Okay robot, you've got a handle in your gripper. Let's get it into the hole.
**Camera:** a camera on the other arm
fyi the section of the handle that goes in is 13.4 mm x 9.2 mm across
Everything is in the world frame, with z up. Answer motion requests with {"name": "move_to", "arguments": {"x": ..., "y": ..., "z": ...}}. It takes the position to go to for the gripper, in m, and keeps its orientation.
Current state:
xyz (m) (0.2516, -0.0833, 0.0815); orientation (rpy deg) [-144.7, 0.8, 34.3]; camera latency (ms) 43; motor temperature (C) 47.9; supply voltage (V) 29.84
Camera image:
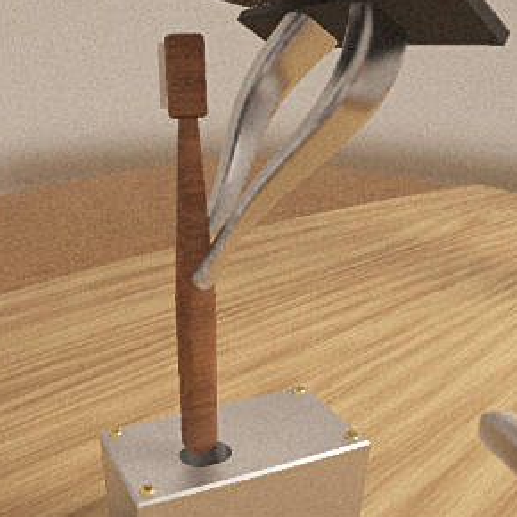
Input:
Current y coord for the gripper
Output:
-0.0833 m
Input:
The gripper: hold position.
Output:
{"name": "move_to", "arguments": {"x": 0.2516, "y": -0.0833, "z": 0.0815}}
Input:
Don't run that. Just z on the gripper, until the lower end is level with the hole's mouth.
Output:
{"name": "move_to", "arguments": {"x": 0.2516, "y": -0.0833, "z": 0.0789}}
